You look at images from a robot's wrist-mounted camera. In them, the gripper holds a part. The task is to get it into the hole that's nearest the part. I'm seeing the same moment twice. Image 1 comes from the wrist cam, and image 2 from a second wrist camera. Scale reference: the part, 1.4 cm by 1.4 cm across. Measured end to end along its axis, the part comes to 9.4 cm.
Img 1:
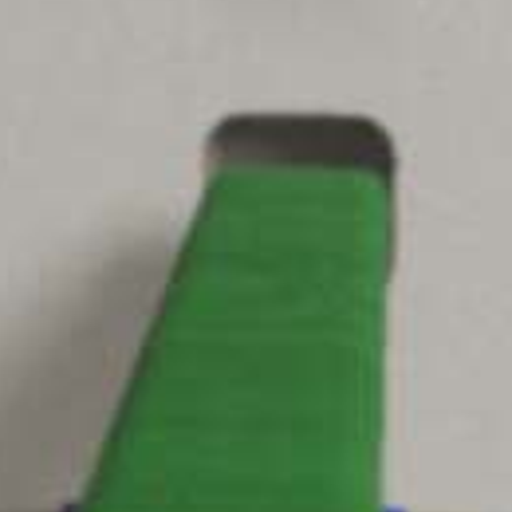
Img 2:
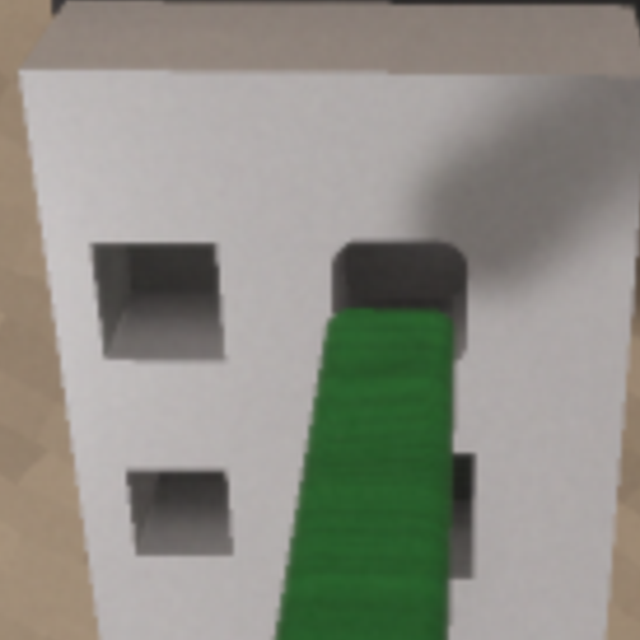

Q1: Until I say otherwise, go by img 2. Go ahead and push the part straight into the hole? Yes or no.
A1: Yes. It's lined up and straight, so guide it straight in.
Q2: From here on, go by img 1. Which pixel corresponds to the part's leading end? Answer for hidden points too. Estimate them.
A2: [295, 258]
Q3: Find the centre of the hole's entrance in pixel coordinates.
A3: [298, 209]
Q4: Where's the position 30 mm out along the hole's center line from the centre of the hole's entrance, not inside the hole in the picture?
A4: [282, 290]
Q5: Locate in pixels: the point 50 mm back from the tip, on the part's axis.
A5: [261, 438]
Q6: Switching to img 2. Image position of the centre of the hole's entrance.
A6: [400, 306]
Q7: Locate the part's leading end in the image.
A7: [391, 367]
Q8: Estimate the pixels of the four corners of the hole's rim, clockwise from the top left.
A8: [330, 239], [468, 241], [466, 369], [334, 368]
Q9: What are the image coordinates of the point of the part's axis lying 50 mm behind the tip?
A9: [367, 626]
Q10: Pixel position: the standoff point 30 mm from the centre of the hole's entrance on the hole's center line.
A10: [390, 427]
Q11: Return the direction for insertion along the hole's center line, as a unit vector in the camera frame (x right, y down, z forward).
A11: [0.02, -0.62, 0.78]
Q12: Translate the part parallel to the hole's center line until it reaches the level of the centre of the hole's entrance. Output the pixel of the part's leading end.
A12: [396, 302]
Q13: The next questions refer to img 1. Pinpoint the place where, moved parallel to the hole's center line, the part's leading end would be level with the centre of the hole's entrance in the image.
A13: [303, 214]
